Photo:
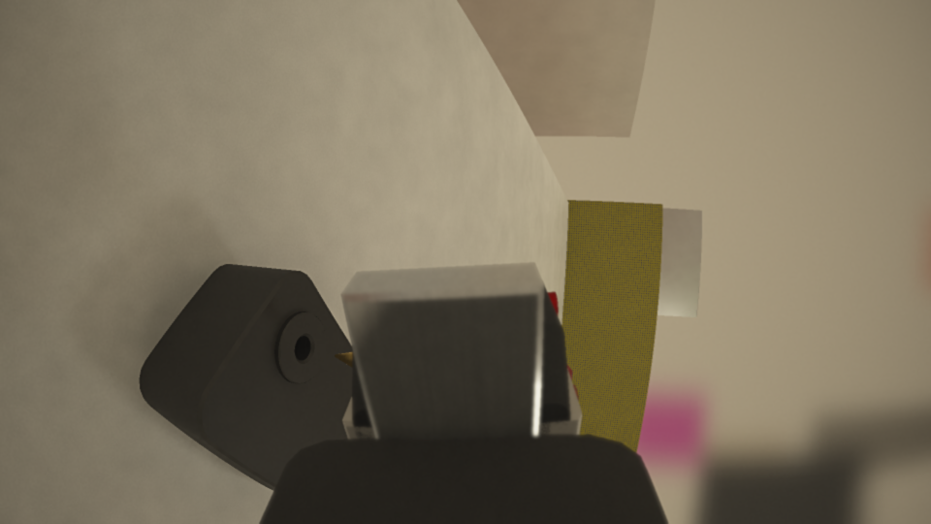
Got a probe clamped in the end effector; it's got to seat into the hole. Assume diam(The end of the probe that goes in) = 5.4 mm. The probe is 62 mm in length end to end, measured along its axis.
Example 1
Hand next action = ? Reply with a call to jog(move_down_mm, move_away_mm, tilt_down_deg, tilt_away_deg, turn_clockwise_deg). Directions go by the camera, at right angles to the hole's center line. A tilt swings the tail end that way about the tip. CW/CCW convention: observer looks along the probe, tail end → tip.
jog(0.0, 0.0, 0, 0, 0)
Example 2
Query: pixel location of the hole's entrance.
(304, 348)
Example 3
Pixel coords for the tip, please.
(335, 355)
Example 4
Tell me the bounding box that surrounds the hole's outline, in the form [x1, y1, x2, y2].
[296, 336, 312, 361]
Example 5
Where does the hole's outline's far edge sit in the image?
(312, 350)
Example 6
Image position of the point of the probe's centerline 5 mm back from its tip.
(350, 358)
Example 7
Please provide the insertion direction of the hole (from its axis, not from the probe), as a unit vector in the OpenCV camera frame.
[-0.95, -0.06, 0.32]
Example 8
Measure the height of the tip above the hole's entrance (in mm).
11 mm
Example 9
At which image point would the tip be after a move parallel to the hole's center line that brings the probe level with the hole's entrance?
(304, 348)
